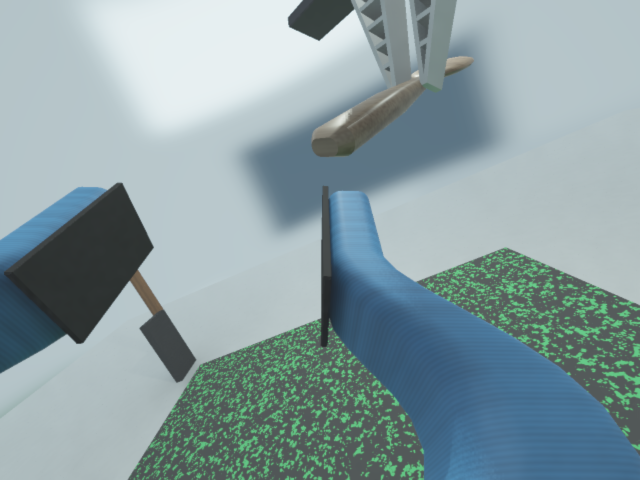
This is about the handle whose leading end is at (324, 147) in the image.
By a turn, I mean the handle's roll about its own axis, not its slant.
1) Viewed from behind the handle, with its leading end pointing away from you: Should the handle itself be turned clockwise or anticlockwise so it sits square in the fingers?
Clockwise
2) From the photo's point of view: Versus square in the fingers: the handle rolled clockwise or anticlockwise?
Clockwise
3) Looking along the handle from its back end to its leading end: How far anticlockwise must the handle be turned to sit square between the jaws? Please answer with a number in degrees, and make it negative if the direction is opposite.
-16
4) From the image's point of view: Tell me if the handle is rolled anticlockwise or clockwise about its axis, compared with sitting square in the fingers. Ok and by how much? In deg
16 deg clockwise
